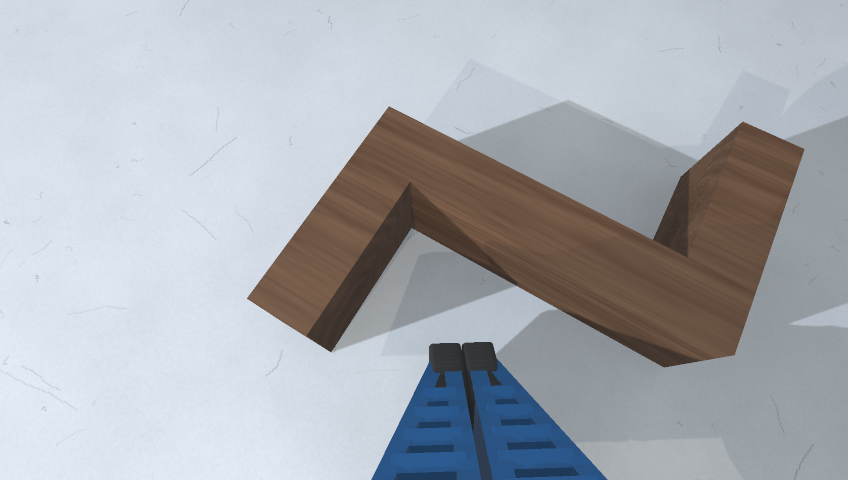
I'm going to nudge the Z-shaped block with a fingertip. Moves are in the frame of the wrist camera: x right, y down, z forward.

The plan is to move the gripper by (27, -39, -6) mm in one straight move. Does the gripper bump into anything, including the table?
Yes.

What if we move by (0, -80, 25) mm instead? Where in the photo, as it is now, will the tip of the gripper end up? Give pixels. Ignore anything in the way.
(453, 70)

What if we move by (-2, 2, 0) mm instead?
(451, 382)
